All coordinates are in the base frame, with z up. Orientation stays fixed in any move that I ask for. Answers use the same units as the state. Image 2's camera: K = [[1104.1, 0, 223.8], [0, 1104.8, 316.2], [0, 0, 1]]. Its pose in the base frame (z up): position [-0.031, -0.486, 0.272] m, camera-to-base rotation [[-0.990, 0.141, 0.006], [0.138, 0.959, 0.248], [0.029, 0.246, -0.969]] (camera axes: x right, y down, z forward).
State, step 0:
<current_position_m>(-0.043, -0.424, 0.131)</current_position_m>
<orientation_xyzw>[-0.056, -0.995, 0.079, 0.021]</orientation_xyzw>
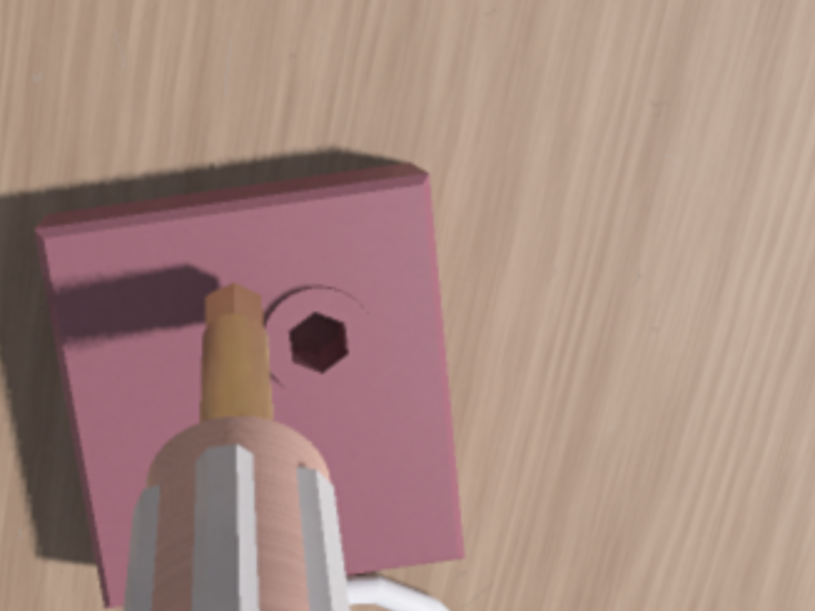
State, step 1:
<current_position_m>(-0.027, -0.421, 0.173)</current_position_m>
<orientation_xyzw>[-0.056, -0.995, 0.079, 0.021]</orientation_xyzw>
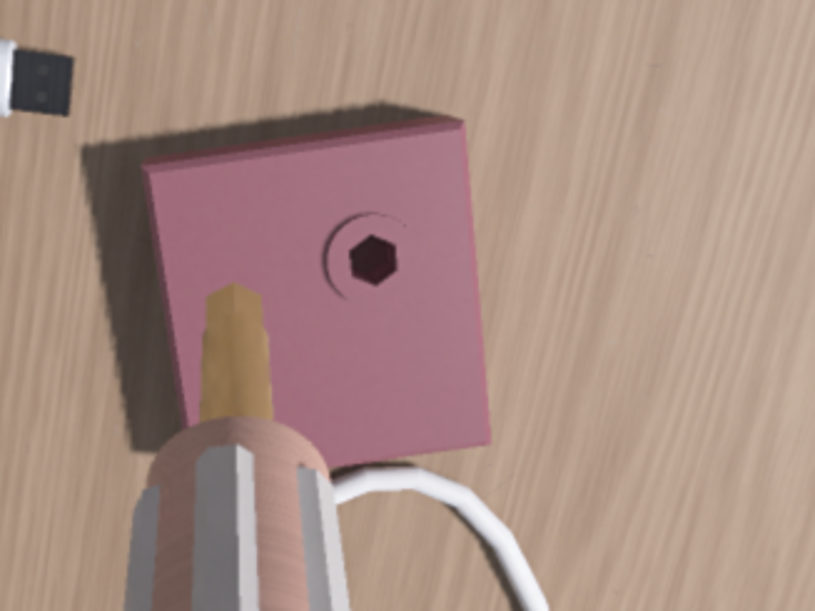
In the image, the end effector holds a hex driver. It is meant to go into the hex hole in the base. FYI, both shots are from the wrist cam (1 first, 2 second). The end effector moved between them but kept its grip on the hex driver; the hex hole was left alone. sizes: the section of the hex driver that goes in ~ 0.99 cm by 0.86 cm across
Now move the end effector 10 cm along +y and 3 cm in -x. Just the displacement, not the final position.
(-0.030, 0.100, 0.000)

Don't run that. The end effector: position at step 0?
(-0.043, -0.424, 0.131)
